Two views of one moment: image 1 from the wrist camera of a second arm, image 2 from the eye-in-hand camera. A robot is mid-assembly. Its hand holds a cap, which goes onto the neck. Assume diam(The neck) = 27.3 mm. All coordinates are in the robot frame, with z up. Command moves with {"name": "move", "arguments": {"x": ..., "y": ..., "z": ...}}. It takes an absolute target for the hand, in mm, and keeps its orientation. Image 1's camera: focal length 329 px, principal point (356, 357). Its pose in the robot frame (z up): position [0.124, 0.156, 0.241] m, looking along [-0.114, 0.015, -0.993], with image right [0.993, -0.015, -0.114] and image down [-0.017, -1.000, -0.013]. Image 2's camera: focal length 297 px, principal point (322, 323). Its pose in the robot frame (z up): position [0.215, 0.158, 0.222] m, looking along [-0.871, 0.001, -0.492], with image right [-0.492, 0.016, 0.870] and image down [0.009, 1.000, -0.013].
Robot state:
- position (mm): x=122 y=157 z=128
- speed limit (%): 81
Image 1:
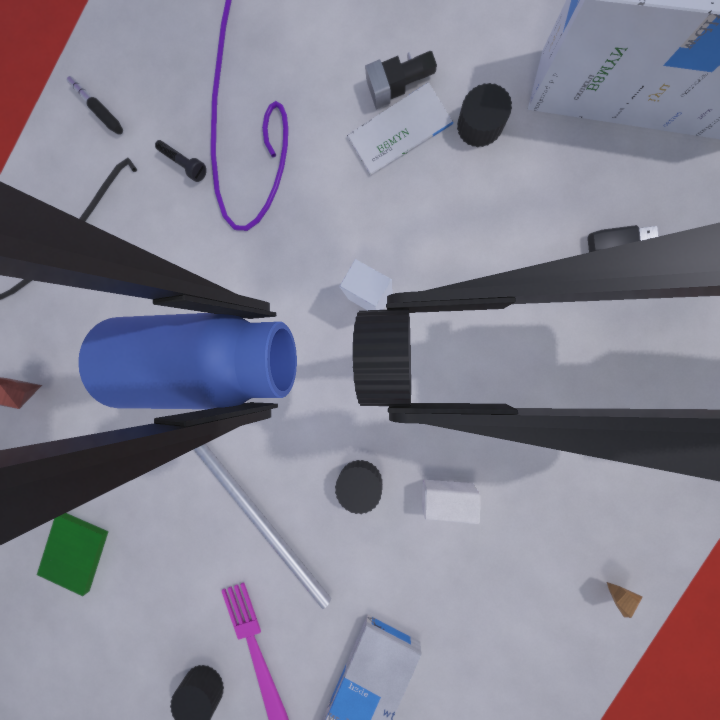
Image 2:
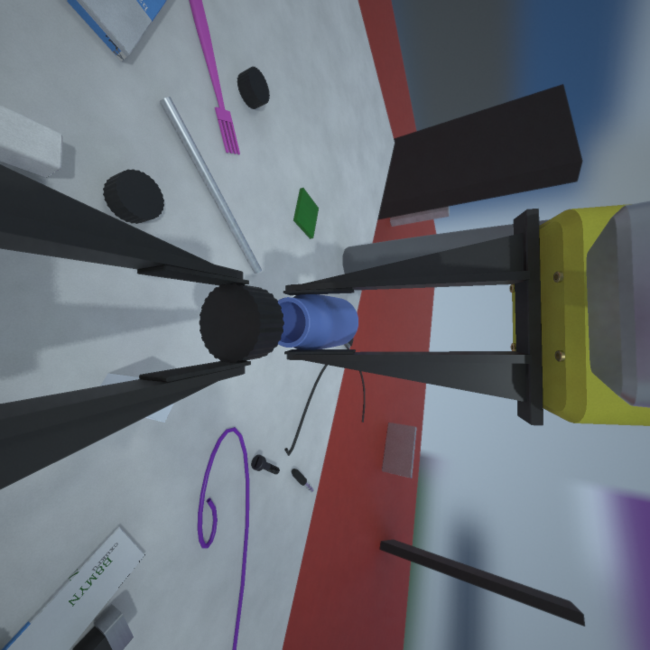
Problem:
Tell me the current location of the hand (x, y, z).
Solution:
x=122 y=157 z=128
